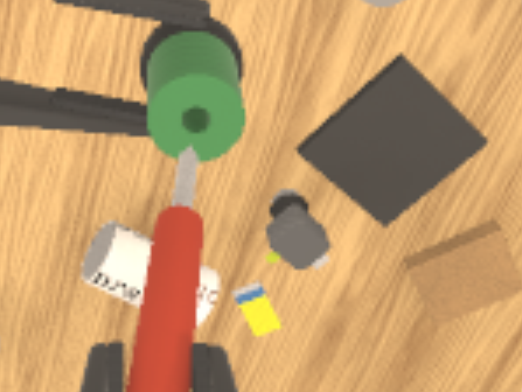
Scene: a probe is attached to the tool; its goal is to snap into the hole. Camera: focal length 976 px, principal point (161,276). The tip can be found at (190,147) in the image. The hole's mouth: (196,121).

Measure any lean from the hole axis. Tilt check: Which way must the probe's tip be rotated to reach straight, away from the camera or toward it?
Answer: The tip must be rotated 5.5° toward the camera.

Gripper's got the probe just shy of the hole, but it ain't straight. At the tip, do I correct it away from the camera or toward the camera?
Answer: Toward

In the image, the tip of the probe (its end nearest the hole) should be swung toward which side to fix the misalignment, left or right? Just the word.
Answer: left

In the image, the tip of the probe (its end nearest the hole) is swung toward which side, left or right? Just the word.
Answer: right

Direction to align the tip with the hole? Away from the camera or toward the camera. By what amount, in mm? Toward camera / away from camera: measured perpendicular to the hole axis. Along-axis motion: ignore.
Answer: away, 1.0 mm

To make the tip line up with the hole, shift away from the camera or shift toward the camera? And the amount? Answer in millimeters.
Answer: away, 1.0 mm

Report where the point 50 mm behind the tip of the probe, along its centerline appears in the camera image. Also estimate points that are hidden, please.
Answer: (171,286)

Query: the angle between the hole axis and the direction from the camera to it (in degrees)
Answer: 28.2°

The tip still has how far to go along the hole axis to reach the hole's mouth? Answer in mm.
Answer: 12.0 mm

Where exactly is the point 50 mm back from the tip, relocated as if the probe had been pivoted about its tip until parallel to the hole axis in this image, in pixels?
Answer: (202,310)

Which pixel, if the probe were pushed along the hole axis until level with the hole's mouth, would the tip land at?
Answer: (187,117)

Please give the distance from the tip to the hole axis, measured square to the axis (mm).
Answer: 1.9 mm

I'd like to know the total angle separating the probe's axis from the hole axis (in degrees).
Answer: 7.3°
